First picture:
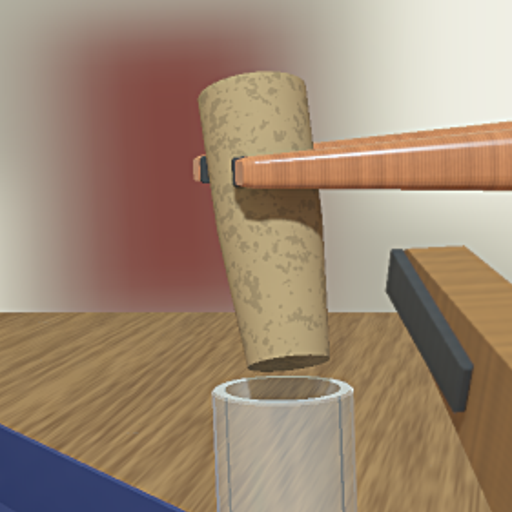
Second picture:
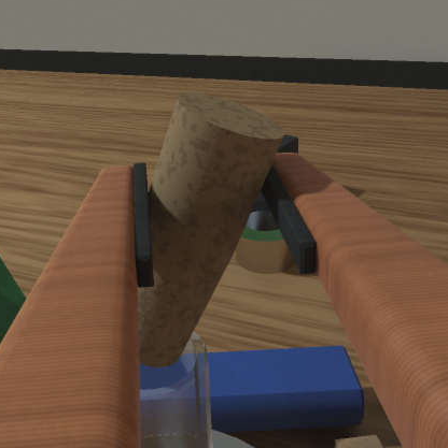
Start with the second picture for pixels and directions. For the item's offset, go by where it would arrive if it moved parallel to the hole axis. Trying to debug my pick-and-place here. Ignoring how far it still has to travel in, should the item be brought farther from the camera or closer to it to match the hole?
Farther
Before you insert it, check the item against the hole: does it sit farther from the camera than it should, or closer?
Closer
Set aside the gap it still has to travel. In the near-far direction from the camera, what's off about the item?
It's too near the camera.
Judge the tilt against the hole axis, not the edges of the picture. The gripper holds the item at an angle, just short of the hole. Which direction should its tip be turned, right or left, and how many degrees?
Right, 21 degrees
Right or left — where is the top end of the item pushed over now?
It is pushed over to the right.
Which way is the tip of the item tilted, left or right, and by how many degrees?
Left, 21 degrees
